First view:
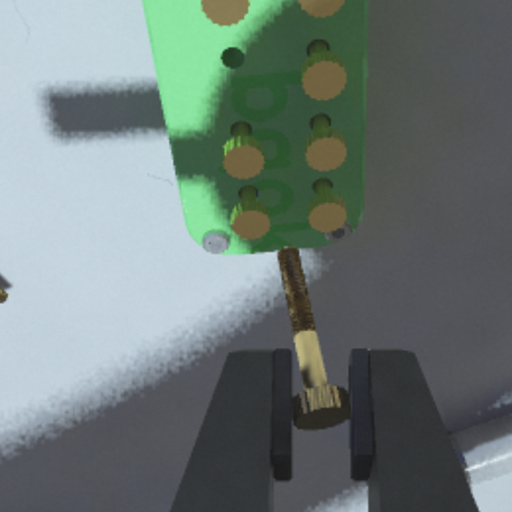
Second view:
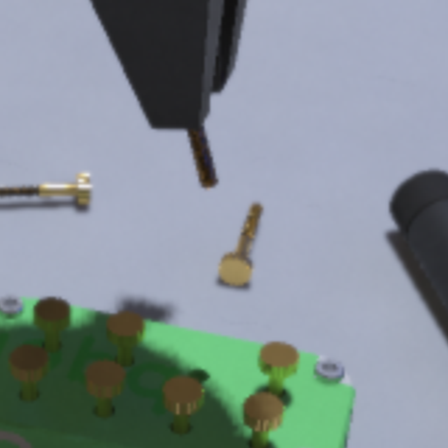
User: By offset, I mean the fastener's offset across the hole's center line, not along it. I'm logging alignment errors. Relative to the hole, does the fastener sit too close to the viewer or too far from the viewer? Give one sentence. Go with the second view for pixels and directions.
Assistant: It sits too close to the viewer.
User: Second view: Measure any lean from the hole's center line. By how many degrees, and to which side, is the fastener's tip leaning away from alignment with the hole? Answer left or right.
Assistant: 15 degrees, right
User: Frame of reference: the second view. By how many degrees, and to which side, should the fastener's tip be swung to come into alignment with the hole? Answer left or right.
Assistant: 15 degrees, left
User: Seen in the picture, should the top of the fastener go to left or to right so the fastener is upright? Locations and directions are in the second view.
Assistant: right
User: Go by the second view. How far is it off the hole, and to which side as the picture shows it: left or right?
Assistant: 0.8 mm to the left
